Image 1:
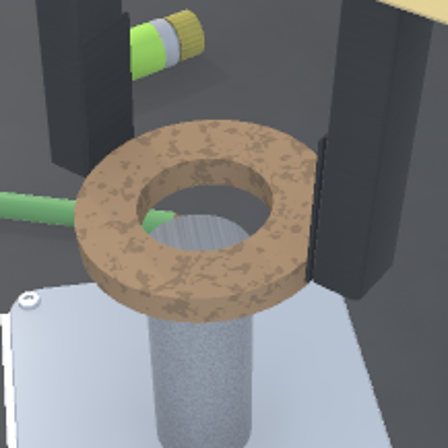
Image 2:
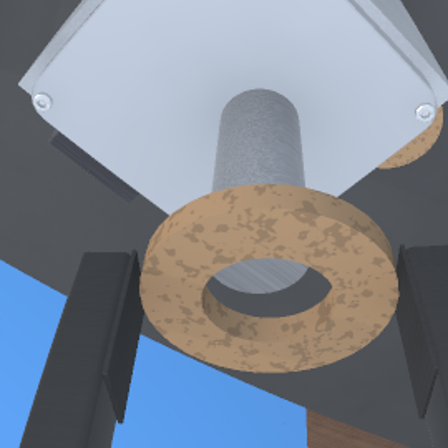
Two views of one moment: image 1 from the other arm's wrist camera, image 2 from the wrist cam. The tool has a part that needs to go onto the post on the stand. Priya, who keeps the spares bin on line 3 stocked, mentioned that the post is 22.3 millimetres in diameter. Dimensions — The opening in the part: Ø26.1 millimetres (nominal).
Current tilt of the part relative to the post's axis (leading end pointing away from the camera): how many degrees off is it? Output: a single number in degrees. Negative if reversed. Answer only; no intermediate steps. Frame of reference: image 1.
2
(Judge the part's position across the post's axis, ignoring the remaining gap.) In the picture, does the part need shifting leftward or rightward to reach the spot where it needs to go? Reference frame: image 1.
It needs shifting leftward.
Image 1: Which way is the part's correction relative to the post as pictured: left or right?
Left
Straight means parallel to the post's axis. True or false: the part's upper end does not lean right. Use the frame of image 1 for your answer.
true
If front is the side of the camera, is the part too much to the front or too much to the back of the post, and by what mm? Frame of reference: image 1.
Too much to the front, 1.4 mm.
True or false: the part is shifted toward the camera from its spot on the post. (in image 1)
True
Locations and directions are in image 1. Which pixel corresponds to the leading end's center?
[207, 229]
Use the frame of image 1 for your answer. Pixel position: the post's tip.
[197, 250]
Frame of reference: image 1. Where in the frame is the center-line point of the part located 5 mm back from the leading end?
[205, 209]
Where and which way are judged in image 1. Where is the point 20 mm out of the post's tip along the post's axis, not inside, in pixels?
[194, 168]
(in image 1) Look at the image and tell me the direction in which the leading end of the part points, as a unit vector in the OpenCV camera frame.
[0.08, 0.61, 0.79]
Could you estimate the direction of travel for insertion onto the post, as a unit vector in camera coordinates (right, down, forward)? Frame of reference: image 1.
[0.02, 0.64, 0.77]
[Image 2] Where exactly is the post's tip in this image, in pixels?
[257, 256]
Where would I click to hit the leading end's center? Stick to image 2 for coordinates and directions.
[269, 278]
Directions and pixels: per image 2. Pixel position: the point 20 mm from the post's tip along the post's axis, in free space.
[256, 330]
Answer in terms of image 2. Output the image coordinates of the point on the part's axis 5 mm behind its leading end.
[268, 297]
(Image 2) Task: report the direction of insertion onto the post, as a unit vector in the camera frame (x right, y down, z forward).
[0.02, -0.52, 0.85]
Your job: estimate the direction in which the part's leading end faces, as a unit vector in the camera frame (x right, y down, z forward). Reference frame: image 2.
[0.04, -0.58, 0.82]
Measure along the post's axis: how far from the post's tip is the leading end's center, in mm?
6.5 mm
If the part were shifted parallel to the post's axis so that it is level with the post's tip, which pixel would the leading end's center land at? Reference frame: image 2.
[269, 256]
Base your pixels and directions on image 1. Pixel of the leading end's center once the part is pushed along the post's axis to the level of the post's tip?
[207, 254]
